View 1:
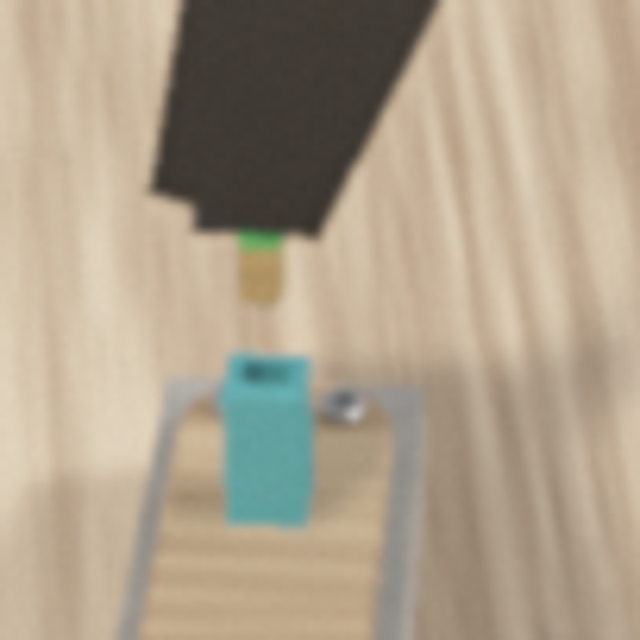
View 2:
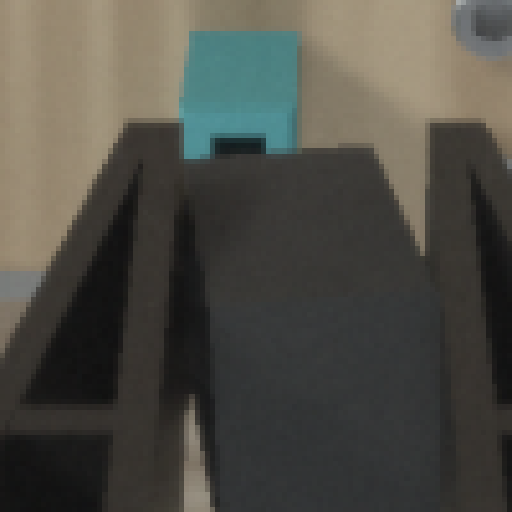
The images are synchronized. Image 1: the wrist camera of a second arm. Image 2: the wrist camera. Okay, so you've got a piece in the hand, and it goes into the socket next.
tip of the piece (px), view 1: (261, 300)
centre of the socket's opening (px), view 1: (266, 372)
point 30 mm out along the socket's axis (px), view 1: (259, 103)
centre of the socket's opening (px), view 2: (238, 175)
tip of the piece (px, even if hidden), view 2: (263, 208)
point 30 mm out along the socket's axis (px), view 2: (223, 370)
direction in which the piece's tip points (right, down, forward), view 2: [-0.11, -0.16, 0.98]
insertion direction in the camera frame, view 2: [0.00, -0.15, 0.99]
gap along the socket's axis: 7.3 mm
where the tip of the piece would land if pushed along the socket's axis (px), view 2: (265, 167)
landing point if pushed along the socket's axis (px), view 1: (263, 362)
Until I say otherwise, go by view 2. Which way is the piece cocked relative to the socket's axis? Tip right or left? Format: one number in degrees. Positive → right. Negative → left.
-6
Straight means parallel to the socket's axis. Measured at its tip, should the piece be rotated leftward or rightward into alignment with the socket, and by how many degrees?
Rightward, 6°
